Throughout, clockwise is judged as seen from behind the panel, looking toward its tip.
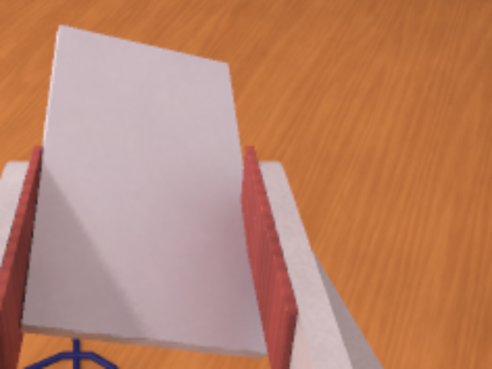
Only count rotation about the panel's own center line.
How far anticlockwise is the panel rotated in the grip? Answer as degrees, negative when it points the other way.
-19
